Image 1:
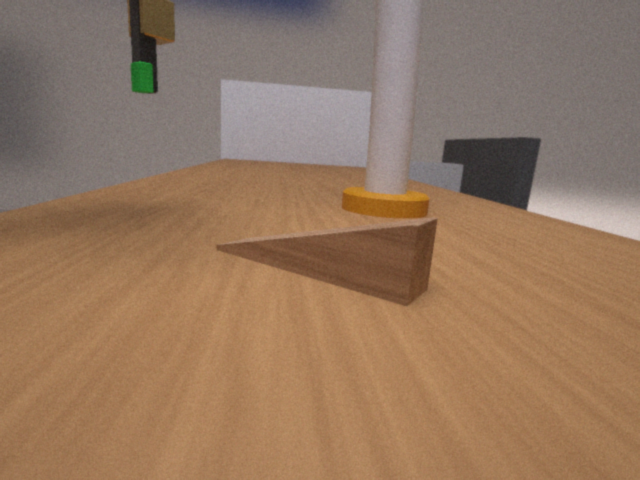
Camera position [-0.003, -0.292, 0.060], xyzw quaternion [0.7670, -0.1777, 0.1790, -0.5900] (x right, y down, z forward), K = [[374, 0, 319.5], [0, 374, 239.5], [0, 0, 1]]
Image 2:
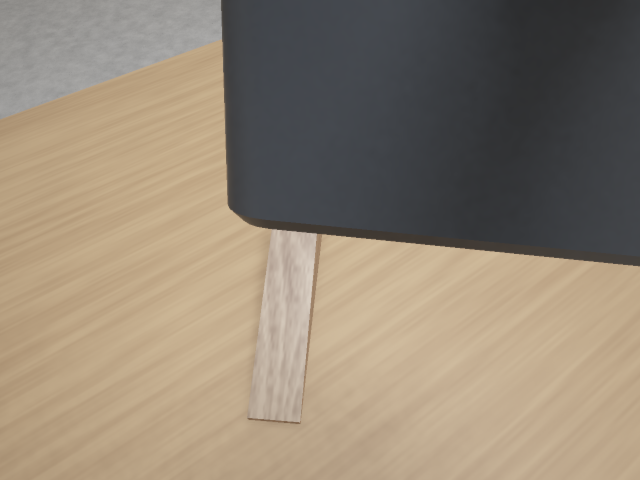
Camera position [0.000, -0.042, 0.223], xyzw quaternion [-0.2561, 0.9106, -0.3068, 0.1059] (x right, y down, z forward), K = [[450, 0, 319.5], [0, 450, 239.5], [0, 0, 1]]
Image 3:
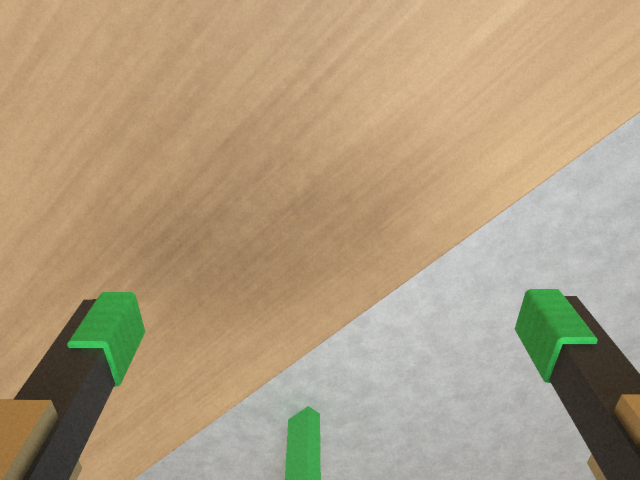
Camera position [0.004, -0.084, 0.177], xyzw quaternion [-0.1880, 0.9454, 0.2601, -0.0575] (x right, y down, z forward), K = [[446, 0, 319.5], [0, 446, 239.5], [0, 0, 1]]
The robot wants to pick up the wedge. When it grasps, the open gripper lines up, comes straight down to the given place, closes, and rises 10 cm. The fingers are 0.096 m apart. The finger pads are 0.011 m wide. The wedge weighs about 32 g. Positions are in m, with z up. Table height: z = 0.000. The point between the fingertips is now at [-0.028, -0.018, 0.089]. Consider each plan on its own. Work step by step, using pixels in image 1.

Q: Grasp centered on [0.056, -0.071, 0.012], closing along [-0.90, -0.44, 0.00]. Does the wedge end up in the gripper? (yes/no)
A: Open fingertips: [148, 236] and [276, 215]
Their height above the table: 0.012 m
Way in: clear.
Between the pads: nothing. They close 0.035 m to the side of it.
Answer: no

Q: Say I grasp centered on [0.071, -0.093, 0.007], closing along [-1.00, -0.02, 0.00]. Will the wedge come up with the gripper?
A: Open fingertips: [172, 245] and [330, 234]
Their height above the table: 0.007 m
Way in: clear.
The fingers overlap it by 0.004 m from their tips.
They meet a corner or a slope.
That's too steep for friction to hold.
Answer: No

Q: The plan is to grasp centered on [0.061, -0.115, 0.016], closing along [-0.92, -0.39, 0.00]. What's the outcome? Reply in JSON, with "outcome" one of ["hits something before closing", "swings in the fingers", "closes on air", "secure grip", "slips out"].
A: Open fingertips: [170, 249] and [316, 223]
Their height above the table: 0.016 m
Way in: clear.
Between the pads: nothing. They close 0.002 m short of it.
Answer: {"outcome": "closes on air"}
